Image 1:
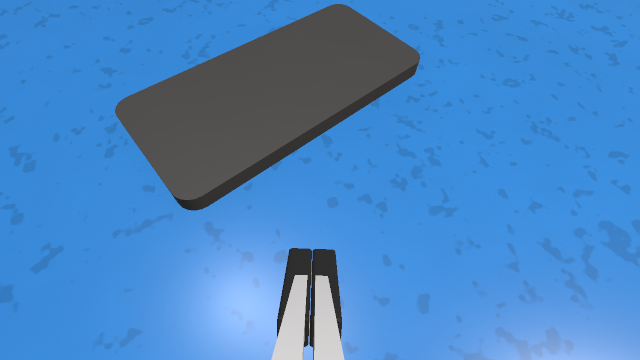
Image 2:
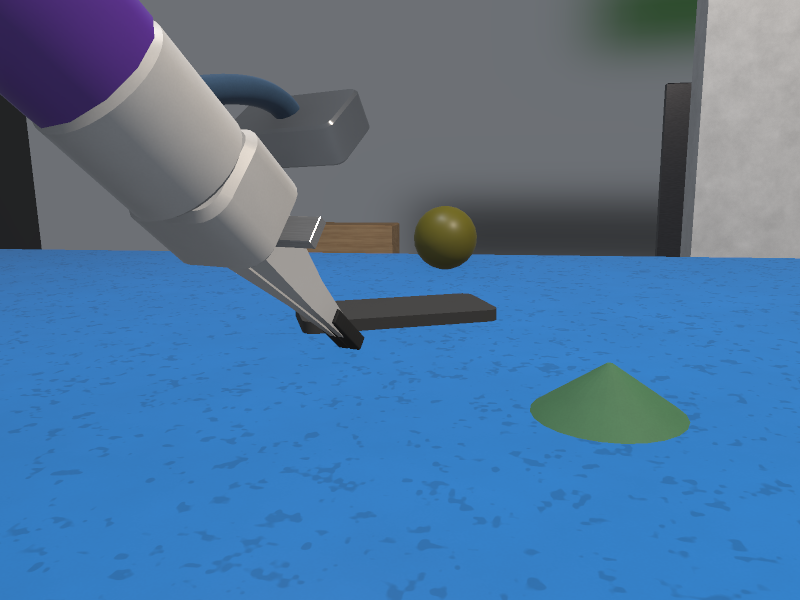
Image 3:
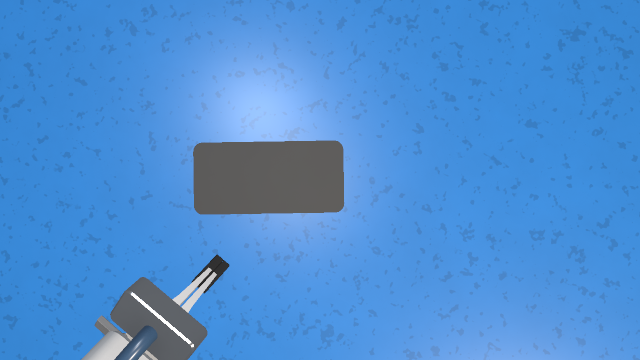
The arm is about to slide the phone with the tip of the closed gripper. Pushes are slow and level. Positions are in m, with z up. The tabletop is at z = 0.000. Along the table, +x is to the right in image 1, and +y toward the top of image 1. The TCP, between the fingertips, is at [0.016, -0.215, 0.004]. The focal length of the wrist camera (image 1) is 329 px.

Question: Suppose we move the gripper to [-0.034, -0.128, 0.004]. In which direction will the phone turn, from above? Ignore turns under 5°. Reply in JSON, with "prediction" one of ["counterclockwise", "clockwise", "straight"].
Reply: {"prediction": "clockwise"}
